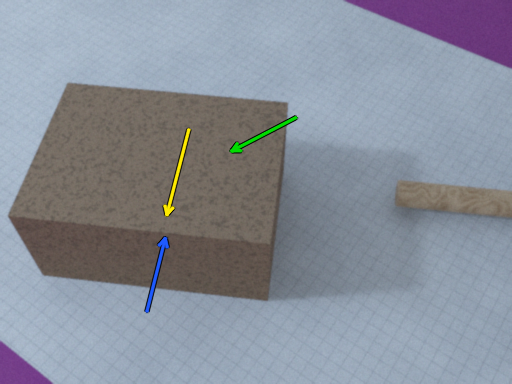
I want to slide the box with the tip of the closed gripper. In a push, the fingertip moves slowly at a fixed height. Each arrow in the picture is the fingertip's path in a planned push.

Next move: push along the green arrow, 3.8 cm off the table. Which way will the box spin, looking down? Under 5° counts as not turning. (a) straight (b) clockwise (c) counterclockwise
b
